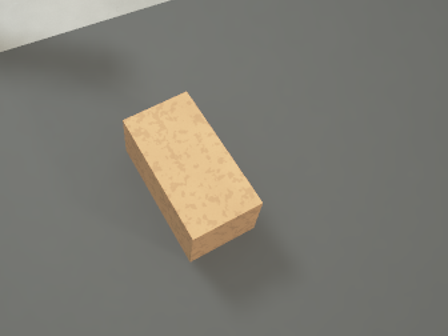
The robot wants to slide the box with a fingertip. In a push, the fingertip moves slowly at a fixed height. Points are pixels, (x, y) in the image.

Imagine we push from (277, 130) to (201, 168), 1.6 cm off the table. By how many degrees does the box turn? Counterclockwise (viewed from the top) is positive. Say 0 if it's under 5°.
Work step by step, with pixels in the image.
In the image, it goes mostly left.
The center of mass is at (188, 174).
The push's line passes through the center of mass.
Pushing left, through the center of mass, slides it with almost no turn.
Answer: 0
